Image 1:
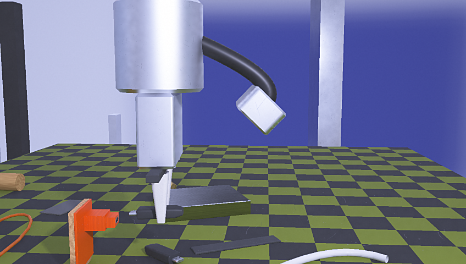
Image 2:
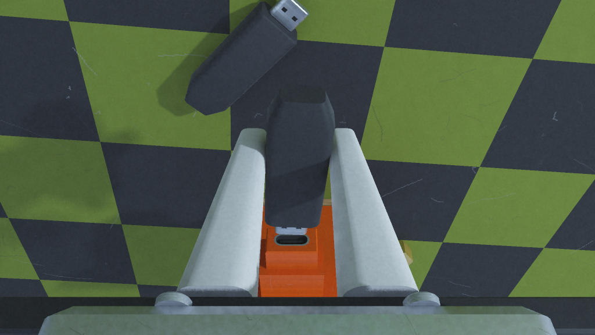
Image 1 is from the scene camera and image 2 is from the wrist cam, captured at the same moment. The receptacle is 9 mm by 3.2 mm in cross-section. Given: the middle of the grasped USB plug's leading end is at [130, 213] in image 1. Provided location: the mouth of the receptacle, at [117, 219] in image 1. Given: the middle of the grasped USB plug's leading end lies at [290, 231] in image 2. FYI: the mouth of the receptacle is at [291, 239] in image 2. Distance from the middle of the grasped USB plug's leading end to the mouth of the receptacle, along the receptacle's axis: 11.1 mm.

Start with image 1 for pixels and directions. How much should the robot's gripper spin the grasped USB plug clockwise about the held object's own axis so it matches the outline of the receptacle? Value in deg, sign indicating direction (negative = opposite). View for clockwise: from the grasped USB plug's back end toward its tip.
0
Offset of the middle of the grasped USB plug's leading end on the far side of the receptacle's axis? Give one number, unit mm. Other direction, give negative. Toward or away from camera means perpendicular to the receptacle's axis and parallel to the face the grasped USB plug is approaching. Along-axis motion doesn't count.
-1.6
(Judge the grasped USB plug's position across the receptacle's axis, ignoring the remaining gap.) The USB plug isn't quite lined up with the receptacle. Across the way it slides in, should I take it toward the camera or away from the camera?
away
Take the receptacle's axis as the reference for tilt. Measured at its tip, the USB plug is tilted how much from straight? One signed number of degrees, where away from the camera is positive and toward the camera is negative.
+4°
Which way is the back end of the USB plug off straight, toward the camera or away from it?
Toward the camera, by 4°.
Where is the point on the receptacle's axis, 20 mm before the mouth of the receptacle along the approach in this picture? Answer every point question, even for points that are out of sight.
[140, 219]
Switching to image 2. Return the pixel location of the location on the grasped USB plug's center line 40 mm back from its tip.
[301, 111]
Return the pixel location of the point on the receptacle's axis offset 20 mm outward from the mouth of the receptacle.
[291, 191]
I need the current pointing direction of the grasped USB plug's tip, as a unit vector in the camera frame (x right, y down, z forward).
[-0.06, 0.68, 0.73]
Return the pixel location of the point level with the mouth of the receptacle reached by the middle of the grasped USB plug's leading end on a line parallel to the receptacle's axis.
[291, 256]
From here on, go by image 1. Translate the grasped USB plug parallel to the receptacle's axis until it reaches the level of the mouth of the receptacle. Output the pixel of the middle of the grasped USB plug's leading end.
[116, 213]
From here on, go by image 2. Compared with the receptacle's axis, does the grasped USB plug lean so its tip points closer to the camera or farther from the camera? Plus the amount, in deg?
farther, 3 degrees
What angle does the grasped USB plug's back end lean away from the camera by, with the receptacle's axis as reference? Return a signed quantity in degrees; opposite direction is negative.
-3
